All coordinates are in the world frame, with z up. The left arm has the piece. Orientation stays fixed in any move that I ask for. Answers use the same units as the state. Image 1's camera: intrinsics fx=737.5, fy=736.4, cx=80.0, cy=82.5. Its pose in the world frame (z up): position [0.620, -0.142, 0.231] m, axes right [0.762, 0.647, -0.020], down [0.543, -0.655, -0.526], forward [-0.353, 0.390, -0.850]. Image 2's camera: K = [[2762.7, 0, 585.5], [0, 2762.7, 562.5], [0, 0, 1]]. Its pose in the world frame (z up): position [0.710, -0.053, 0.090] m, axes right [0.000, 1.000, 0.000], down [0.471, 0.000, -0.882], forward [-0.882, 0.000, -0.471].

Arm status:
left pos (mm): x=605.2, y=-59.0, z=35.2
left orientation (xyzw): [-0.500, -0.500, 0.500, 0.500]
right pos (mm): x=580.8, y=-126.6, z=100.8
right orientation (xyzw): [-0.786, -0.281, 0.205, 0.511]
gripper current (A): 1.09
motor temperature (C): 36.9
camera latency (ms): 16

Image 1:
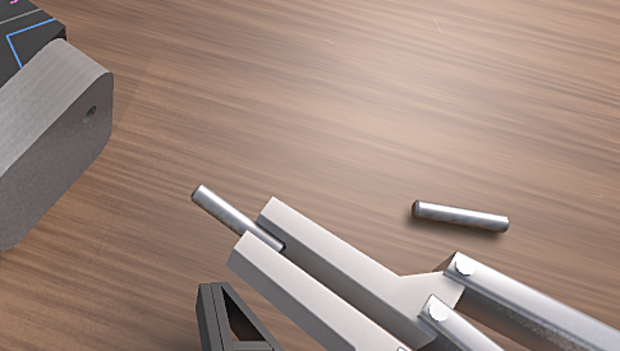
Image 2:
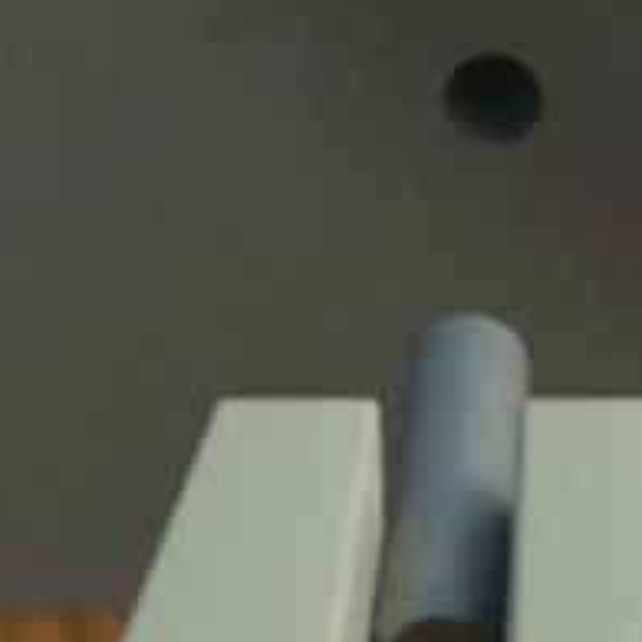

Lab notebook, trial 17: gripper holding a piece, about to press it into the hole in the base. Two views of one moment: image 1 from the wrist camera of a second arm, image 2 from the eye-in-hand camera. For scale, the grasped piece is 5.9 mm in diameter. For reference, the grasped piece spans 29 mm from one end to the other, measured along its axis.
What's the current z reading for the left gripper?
35.2 mm
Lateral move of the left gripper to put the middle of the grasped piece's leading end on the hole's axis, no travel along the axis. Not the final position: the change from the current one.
x=0.0, y=0.0, z=0.1
